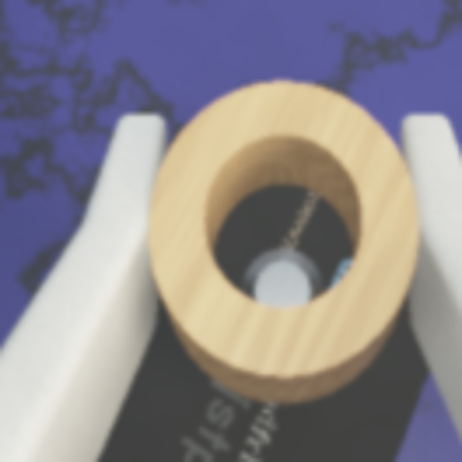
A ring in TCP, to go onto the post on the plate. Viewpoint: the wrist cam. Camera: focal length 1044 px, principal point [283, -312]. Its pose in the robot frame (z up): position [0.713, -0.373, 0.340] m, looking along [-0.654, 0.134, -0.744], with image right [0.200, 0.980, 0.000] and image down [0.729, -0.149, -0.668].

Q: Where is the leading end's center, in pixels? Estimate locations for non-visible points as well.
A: [283, 258]
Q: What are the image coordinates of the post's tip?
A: [282, 291]
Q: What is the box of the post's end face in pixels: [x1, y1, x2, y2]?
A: [255, 261, 309, 322]
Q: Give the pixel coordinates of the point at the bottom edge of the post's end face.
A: [282, 322]
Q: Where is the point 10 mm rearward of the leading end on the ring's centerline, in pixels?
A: [283, 238]
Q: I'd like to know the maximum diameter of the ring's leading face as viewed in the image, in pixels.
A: 268
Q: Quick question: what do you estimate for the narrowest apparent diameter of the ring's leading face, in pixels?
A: 241
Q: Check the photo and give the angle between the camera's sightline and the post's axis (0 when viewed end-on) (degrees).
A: 12
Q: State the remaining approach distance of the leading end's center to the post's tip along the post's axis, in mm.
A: Can't tell exactly from nearly end-on: probably 0 to 4 mm. A look from the side would help.
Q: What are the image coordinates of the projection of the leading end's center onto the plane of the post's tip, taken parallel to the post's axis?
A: [283, 259]
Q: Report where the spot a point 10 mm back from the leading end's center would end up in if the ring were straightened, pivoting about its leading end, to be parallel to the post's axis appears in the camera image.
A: [283, 238]
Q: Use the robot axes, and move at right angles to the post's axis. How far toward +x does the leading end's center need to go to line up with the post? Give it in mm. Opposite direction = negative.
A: +3.8
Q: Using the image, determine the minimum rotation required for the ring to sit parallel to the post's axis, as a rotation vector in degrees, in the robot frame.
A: [0, 0, 0]
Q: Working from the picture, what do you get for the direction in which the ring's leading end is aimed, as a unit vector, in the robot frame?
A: [0.00, 0.00, -1.00]
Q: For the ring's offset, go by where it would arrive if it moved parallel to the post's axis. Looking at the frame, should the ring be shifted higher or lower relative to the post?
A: Lower
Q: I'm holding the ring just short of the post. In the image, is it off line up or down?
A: up
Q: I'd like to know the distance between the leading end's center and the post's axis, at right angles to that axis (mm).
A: 3.9
